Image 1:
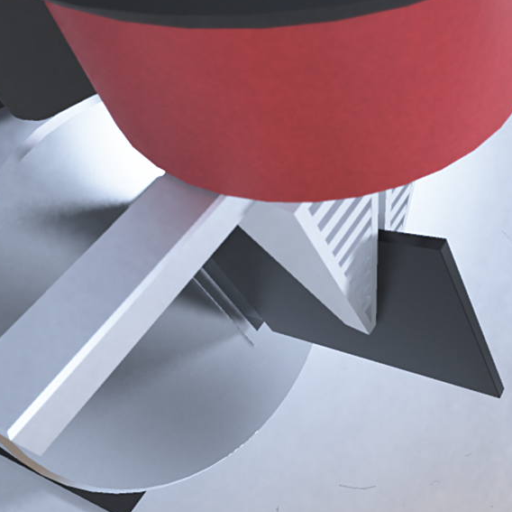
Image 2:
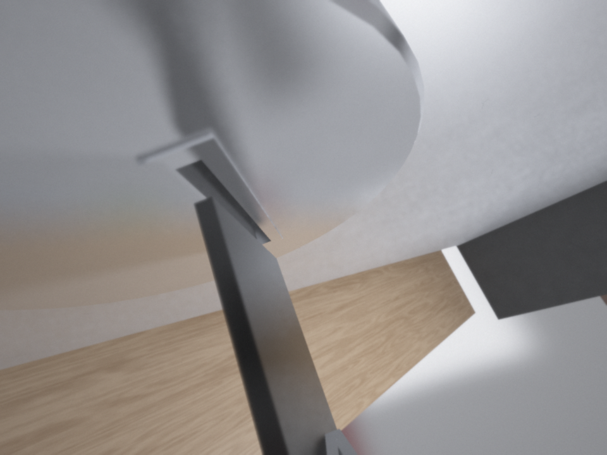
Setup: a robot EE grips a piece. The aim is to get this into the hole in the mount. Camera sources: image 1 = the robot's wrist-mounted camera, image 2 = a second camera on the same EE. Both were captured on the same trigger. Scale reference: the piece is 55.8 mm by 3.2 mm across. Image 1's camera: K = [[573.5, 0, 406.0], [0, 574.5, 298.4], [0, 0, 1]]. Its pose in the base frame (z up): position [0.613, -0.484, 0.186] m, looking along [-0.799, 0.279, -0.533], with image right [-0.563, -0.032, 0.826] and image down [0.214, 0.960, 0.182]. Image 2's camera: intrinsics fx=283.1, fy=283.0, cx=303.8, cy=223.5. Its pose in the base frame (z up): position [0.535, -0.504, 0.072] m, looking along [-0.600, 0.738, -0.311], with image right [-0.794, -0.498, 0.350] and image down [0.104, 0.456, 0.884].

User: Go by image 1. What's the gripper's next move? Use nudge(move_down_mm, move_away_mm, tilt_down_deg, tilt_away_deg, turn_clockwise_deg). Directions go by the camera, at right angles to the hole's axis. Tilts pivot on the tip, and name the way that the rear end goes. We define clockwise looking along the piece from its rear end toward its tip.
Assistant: nudge(0.5, -0.3, 0, 0, 0)
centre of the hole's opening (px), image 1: (214, 270)
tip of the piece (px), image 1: (230, 272)
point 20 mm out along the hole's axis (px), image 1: (259, 281)
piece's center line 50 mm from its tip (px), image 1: (359, 303)
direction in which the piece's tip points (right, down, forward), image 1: [-0.83, -0.18, 0.53]
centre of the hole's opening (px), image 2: (240, 218)
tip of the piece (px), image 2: (250, 240)
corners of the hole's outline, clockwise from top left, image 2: (175, 169), (201, 159), (271, 240), (259, 245)
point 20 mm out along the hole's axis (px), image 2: (263, 290)
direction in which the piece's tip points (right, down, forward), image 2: [-0.36, -0.88, 0.31]
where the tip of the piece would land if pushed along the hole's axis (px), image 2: (242, 217)
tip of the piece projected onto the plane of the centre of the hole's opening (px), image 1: (215, 269)
